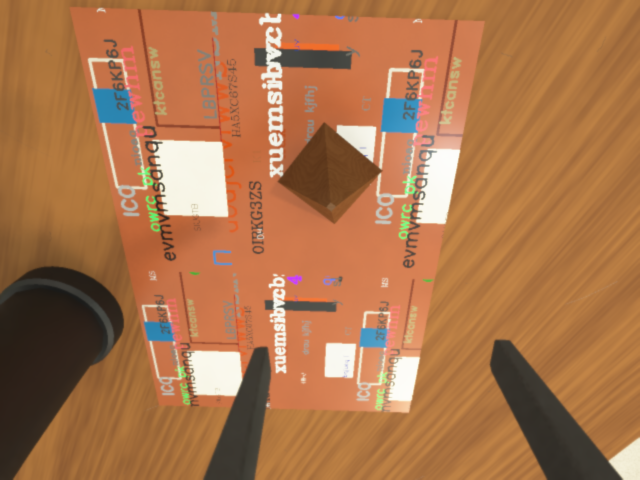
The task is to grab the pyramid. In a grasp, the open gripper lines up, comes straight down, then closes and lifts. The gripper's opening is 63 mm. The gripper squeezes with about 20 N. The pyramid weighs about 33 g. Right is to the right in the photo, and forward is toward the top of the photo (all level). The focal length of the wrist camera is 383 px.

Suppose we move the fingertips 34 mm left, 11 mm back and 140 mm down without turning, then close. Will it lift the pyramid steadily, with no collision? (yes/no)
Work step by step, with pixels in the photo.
Open fingertips: (244, 210) and (345, 205)
Their height above the table: 33 mm
Way in: a finger hits the pyramid at (346, 200).
Answer: no
